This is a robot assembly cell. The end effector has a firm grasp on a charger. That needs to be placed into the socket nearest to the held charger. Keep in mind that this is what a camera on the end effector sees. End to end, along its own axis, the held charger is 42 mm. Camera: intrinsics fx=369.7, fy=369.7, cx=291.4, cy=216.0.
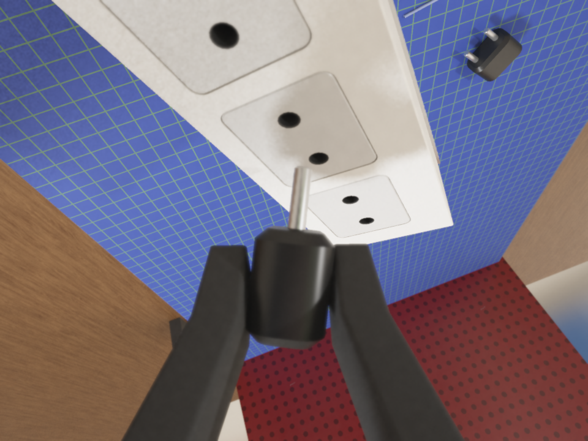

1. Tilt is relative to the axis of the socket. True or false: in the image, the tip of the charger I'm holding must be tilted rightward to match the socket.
False
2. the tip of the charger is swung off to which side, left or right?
right
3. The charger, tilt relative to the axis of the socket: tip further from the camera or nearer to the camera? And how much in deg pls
Nearer, 28.0°
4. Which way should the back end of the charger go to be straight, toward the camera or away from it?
Toward the camera, by 28.0°.
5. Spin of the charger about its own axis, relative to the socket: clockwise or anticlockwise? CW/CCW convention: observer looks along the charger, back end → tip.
Clockwise
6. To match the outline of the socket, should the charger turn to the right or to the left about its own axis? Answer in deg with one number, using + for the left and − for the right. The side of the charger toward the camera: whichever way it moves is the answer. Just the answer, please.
28.0
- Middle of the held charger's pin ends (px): (303, 172)
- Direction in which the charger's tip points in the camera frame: [0.11, -0.99, 0.00]
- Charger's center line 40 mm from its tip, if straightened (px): (309, 325)
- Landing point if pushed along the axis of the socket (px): (301, 137)
